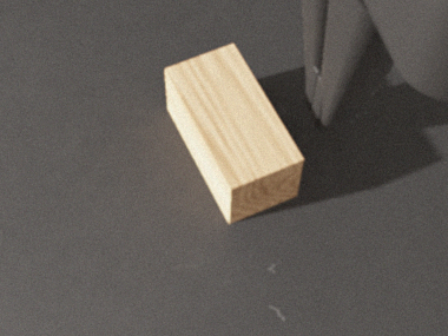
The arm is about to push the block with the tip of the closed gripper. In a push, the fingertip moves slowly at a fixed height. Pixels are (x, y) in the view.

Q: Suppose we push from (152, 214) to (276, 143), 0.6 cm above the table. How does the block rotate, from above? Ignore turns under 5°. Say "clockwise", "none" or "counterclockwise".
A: counterclockwise
